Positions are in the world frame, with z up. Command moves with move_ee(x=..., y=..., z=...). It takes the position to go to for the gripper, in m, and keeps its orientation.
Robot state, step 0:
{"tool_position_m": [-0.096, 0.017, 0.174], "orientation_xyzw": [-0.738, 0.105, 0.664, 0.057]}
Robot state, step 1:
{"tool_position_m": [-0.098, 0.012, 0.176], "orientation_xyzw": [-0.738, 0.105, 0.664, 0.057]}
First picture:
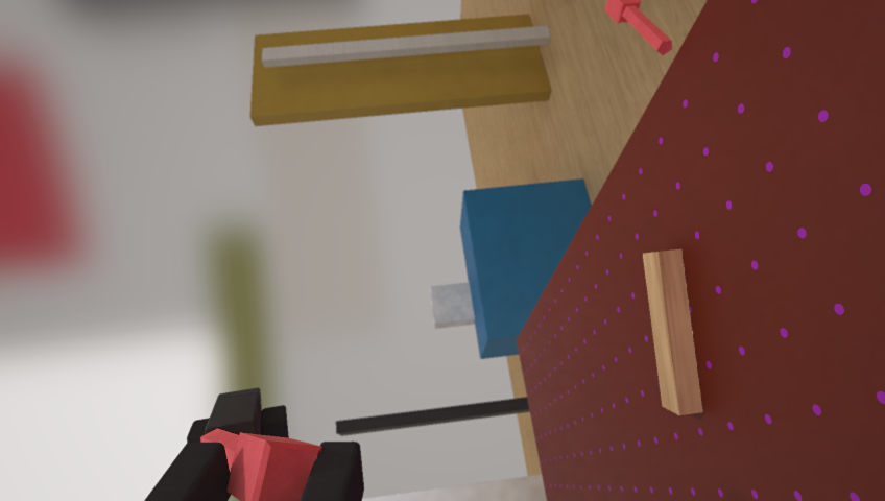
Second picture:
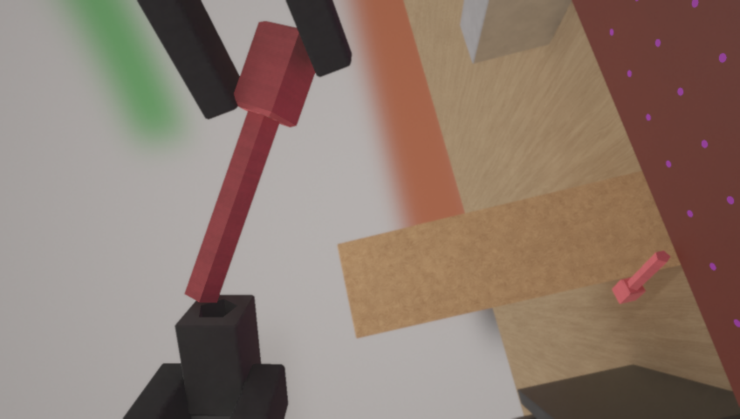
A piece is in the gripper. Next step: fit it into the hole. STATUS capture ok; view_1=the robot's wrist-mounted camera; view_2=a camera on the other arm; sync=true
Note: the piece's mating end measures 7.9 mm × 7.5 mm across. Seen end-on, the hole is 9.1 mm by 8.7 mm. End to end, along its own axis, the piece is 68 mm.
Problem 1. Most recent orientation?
[-0.738, 0.105, 0.664, 0.057]
